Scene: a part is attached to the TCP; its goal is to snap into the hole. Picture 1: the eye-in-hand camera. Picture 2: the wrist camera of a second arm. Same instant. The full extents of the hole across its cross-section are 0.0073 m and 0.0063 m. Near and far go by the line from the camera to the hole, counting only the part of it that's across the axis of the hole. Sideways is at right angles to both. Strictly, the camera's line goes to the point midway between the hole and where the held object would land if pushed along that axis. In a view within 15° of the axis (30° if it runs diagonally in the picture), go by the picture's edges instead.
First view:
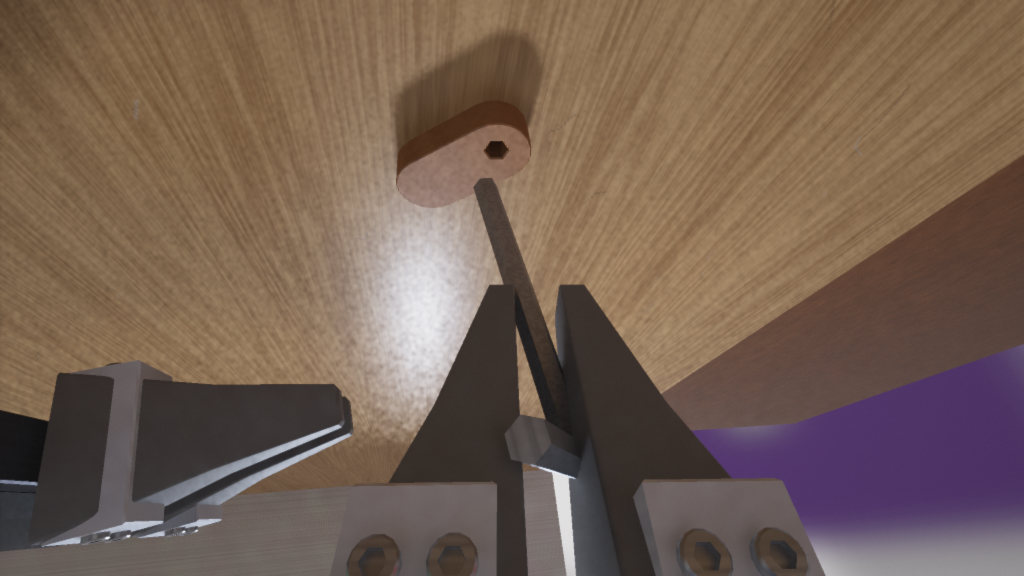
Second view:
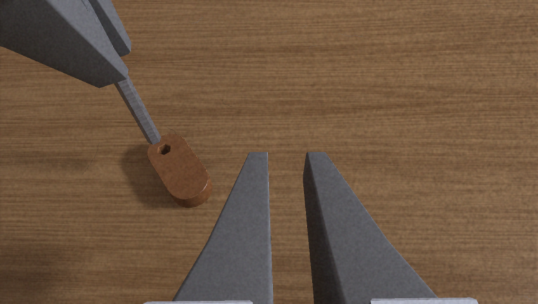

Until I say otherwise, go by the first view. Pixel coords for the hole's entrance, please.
[496, 150]
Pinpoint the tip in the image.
[484, 185]
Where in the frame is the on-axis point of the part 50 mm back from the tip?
[534, 332]
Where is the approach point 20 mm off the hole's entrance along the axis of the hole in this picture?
[502, 199]
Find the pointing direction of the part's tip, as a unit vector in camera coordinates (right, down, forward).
[-0.26, -0.79, 0.55]
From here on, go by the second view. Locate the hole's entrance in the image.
[164, 149]
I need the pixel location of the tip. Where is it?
[155, 140]
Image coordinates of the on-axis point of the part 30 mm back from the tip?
[128, 93]
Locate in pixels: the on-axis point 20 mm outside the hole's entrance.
[151, 126]
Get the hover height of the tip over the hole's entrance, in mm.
14.2 mm
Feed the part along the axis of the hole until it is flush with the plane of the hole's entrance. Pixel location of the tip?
[163, 156]
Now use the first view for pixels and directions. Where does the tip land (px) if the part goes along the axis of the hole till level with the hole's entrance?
[481, 151]
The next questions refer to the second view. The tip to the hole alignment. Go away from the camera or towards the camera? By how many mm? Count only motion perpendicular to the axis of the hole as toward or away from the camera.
Away, 4.3 mm
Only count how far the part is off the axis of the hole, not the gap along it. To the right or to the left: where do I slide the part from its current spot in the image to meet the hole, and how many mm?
To the right, 1.9 mm
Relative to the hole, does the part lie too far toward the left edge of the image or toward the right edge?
It lies too far toward the left edge.
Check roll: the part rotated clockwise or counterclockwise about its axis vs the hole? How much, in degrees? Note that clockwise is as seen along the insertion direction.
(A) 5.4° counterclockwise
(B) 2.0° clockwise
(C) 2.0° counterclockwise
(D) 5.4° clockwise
D
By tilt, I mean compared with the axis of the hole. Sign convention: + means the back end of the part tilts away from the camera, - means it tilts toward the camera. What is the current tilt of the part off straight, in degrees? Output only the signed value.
+9.8
